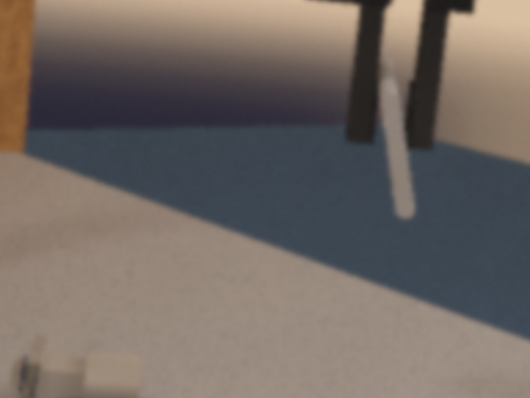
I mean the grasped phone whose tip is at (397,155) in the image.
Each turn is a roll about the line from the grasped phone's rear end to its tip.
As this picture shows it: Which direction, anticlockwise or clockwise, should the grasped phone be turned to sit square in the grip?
Clockwise

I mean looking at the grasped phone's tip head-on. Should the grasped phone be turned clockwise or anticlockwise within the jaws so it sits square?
Clockwise
